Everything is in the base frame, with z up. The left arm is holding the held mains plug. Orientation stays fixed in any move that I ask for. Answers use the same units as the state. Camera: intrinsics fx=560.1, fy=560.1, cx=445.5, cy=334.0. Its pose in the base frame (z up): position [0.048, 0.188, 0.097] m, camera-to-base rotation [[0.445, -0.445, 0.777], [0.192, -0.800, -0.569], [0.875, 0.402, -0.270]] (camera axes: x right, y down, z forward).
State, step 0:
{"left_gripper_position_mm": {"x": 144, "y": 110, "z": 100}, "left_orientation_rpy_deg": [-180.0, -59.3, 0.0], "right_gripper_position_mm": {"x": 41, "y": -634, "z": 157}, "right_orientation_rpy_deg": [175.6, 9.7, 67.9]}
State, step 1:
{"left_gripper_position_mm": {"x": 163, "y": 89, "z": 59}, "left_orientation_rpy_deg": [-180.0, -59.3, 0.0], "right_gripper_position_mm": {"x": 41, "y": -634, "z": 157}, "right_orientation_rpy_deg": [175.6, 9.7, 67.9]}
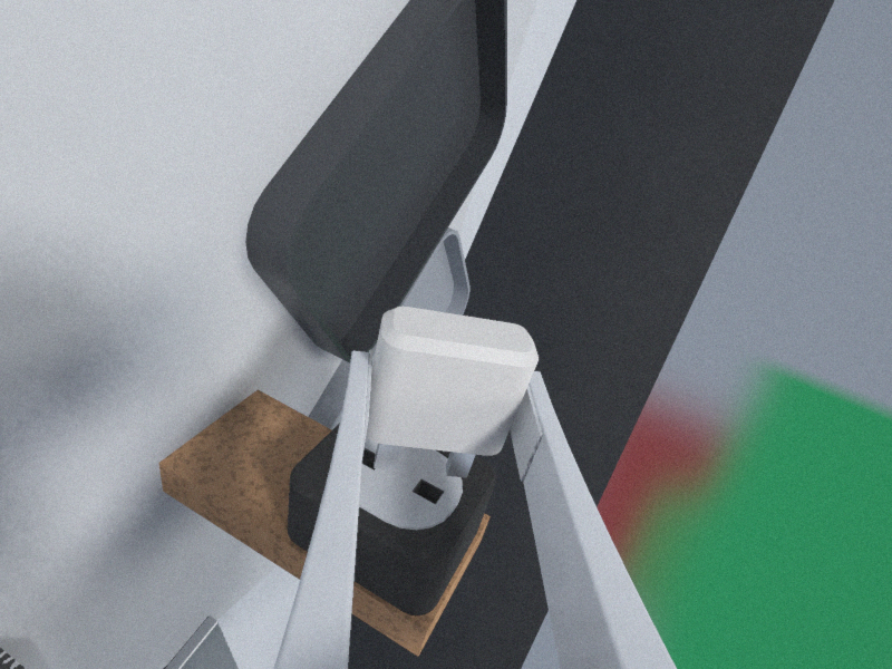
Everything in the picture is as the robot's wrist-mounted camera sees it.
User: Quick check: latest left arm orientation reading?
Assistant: [-180.0, -59.3, 0.0]

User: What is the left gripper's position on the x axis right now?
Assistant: 163

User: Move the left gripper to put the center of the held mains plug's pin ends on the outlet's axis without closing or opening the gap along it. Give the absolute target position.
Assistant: {"x": 163, "y": 89, "z": 52}
